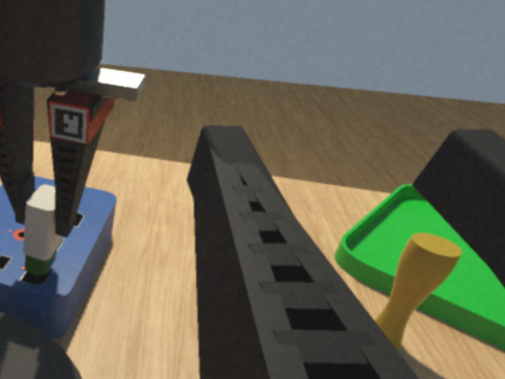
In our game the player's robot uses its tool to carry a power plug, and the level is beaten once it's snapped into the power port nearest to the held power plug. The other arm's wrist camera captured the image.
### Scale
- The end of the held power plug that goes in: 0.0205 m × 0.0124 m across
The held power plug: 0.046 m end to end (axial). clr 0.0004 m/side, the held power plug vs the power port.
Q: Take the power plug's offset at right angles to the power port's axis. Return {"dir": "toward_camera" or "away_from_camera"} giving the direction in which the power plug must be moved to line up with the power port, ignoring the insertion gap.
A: {"dir": "toward_camera"}

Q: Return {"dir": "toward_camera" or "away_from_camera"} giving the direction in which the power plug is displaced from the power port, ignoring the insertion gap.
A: {"dir": "away_from_camera"}

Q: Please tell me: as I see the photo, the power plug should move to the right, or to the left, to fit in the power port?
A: To the left

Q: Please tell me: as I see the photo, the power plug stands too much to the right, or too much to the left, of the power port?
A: Too much to the right

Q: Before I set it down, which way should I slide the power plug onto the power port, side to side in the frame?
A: Left

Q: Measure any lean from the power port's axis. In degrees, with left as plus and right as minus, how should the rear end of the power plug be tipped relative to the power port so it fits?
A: +2°
